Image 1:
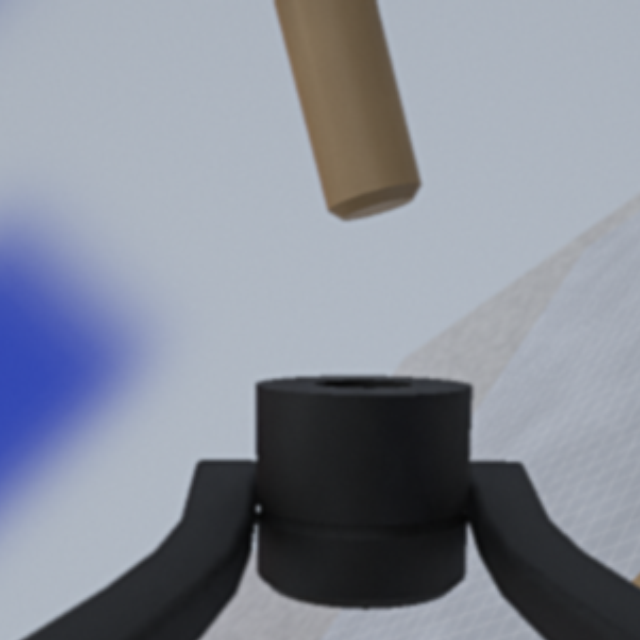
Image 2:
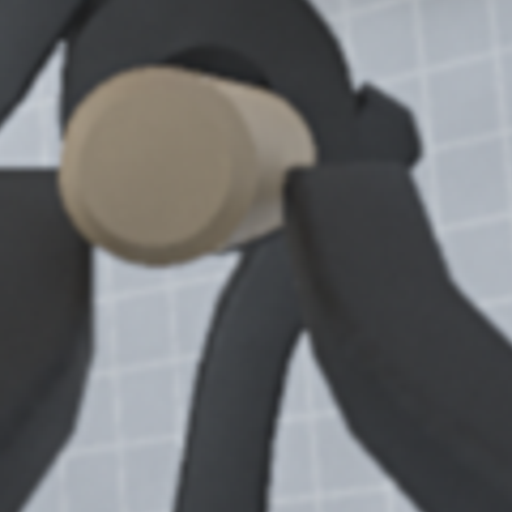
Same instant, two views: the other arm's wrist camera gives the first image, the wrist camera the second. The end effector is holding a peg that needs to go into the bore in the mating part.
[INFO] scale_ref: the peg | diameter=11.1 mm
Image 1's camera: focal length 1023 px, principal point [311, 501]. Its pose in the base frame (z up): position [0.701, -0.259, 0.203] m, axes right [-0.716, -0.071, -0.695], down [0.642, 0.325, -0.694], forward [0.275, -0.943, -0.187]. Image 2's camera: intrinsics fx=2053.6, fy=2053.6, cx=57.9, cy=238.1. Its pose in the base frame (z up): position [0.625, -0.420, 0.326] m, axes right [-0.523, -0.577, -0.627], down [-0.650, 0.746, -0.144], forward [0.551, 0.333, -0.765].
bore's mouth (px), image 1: [363, 384]
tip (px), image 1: [377, 209]
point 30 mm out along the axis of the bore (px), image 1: [367, 113]
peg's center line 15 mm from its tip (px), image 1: [344, 76]
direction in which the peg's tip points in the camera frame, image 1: [0.26, 0.96, 0.12]
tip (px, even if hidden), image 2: [241, 162]
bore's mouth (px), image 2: [206, 112]
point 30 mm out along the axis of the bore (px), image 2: [230, 192]
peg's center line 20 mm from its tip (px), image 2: [208, 164]
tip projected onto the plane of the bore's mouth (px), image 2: [224, 112]
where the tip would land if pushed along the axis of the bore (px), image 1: [374, 383]
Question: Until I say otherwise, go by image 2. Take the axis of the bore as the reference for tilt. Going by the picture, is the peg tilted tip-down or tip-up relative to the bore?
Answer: tip-down
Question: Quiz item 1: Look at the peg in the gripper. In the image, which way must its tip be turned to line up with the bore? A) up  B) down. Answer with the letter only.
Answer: A
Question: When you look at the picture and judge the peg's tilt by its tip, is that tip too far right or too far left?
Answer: The tip is too far right.
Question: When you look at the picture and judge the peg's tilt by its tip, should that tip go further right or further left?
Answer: The tip should go further left.
